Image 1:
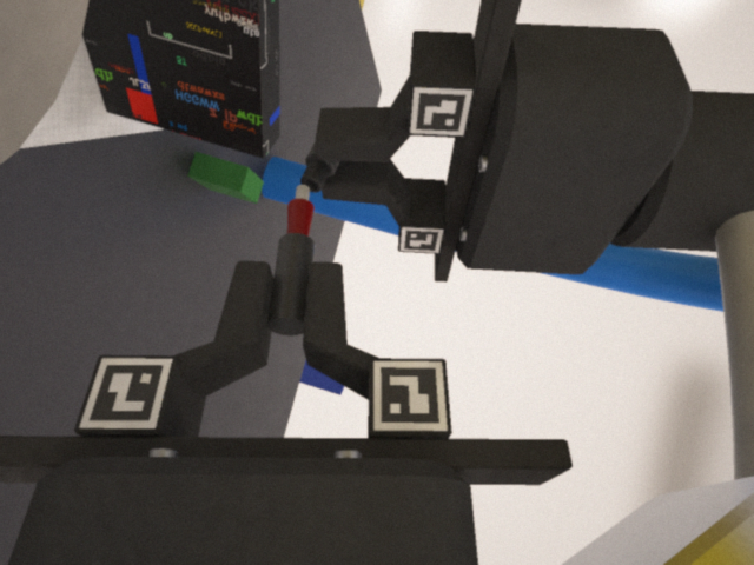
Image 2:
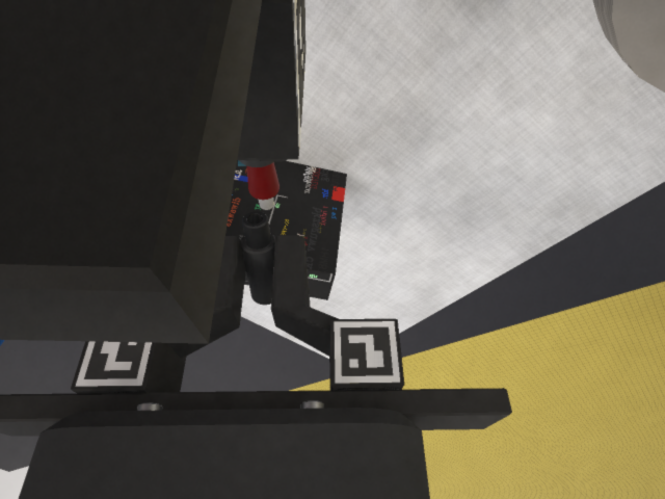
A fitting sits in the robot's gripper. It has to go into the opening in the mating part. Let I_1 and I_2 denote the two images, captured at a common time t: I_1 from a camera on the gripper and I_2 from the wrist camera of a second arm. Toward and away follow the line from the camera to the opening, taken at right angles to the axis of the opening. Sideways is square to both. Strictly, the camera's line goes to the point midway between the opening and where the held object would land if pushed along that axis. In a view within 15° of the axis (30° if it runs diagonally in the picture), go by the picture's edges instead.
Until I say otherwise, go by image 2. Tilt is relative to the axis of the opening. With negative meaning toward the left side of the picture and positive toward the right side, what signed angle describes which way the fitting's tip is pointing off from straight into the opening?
+2°

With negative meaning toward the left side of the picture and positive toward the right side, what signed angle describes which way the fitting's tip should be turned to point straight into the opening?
-2°

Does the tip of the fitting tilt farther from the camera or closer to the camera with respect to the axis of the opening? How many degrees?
17° farther

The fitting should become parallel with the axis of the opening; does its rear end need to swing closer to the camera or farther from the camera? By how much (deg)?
17° farther

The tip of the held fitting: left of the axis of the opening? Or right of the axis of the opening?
right

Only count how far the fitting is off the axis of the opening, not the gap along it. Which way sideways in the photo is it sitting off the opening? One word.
right
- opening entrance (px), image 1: (310, 185)
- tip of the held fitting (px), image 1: (303, 189)
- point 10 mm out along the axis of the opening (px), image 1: (299, 208)
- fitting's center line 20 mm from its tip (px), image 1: (297, 240)
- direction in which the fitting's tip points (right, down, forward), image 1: [0.00, -0.85, 0.53]
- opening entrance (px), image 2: (254, 218)
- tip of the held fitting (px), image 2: (266, 204)
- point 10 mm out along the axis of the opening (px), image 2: (250, 190)
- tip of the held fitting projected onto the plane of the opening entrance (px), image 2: (268, 218)
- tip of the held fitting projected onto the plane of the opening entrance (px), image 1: (309, 177)

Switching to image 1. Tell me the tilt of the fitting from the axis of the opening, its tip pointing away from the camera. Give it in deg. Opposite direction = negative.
8

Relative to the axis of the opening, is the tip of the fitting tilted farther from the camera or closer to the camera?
farther
